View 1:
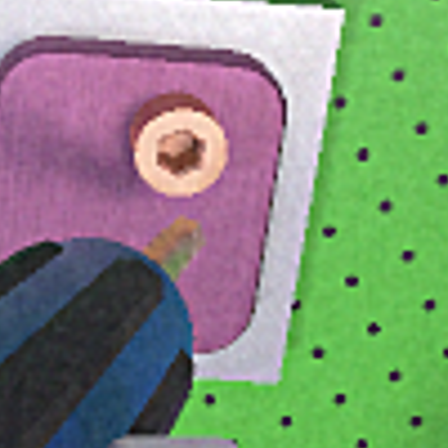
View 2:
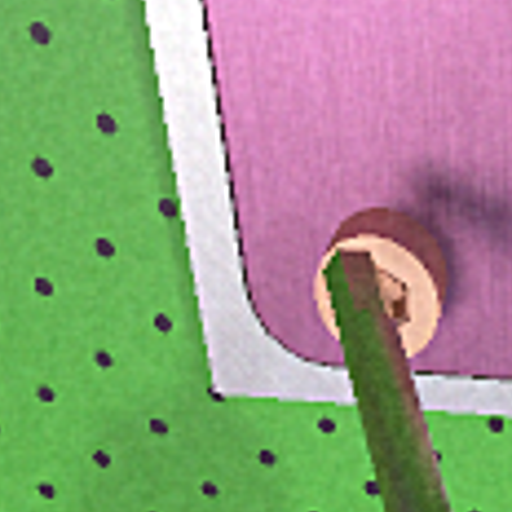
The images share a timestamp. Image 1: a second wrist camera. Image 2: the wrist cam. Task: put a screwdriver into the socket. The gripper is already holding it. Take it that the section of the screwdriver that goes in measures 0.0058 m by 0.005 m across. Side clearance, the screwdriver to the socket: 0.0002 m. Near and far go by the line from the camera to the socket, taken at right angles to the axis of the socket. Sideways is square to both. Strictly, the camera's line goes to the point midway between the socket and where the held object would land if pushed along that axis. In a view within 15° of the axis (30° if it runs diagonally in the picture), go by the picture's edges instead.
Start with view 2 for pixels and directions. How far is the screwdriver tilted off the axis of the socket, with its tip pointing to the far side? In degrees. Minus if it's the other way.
-4
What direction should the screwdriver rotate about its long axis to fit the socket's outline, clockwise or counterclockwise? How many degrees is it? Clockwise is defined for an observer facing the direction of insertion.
Clockwise, 21 degrees
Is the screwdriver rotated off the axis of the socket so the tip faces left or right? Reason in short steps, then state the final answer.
Tip at (351, 270)
20 mm back along its center line: (389, 406)
If it were straight, that would be at (314, 361)
The difference has a component of 87.2 px right
At about 11.86 px/mm, that's 87.2 / 11.86 = 7.4 mm
Its tail end leans asin(7.4 / 20) = 22° that way, so its tip points left
Final answer: Left
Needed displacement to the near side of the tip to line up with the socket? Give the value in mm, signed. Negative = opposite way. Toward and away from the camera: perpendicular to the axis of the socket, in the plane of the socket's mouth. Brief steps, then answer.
View 2: tip at (351, 270), socket at (377, 300)
View 1: tip at (185, 235), socket at (181, 153)
Let g be the gap along the axis, d the offset away from view 2's camera, and s the offset to the right in view 2
s ≈ -3.3 mm
In view 2 it looks -1.4 mm out along the axis: 0.42 g + 0.91 d + 0.02 s = -1.4
In view 1 it looks 10.8 mm out along the axis: 0.38 g - 0.56 d - 0.74 s = 10.8
Solving: g = 11.8 mm, d = -6.9 mm
Final answer: -6.9
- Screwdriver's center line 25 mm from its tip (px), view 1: (156, 267)
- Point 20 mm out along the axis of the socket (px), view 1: (202, 207)
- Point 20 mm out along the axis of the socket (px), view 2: (345, 385)
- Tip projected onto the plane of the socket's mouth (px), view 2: (370, 224)
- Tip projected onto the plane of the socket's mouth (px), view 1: (174, 202)
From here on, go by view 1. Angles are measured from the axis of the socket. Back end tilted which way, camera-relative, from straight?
Toward the camera.
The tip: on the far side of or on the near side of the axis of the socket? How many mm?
Far side, 6.9 mm
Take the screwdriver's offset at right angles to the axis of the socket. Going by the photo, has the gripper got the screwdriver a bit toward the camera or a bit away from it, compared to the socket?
A bit away from the camera, 6.9 mm.
